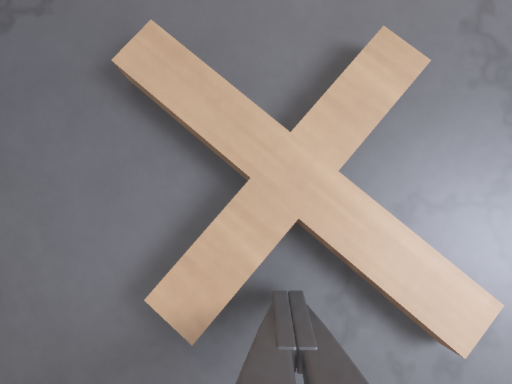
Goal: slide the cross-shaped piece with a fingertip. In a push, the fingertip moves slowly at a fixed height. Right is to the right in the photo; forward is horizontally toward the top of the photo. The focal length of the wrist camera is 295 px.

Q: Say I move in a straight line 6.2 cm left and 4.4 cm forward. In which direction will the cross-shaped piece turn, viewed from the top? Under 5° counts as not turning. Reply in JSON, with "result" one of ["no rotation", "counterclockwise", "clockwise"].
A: {"result": "clockwise"}
